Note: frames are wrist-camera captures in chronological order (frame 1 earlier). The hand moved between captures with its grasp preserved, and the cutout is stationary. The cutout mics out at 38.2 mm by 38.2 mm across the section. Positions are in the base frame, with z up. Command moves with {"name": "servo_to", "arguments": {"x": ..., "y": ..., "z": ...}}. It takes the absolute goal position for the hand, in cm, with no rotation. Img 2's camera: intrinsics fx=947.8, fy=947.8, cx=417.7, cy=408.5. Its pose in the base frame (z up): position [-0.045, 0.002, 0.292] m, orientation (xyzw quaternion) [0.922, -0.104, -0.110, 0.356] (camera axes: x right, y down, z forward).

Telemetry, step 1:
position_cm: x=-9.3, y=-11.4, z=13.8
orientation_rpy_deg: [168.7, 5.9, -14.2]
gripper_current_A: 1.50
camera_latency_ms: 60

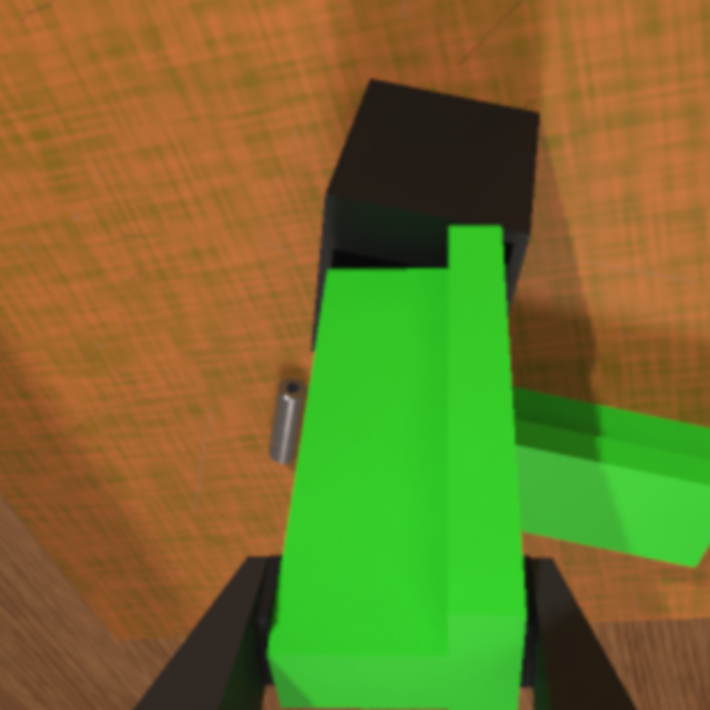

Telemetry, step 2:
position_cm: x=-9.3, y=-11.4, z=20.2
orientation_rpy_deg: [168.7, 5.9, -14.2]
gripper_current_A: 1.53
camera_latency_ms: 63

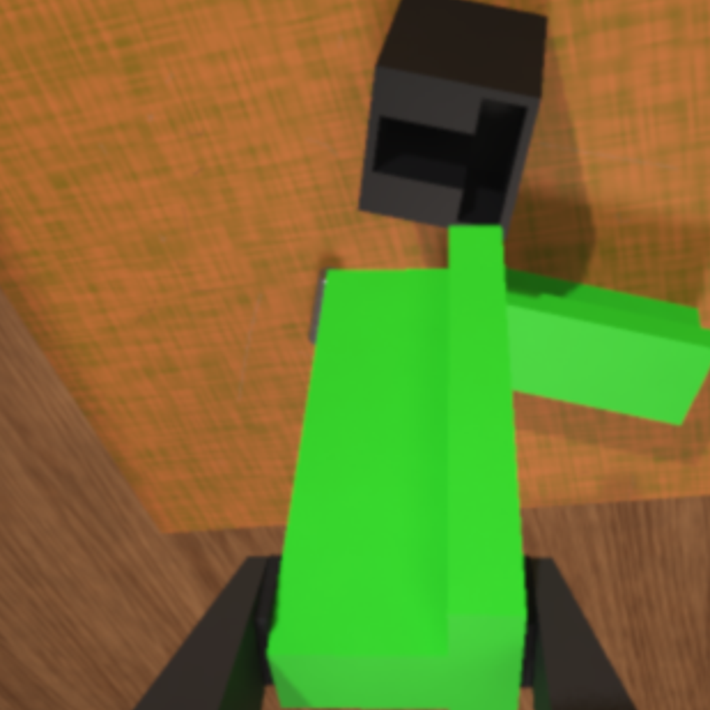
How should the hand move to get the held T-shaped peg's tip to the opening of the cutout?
{"name": "servo_to", "arguments": {"x": -9.5, "y": -11.8, "z": 13.2}}

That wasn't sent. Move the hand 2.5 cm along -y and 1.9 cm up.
{"name": "servo_to", "arguments": {"x": -9.3, "y": -13.9, "z": 22.1}}
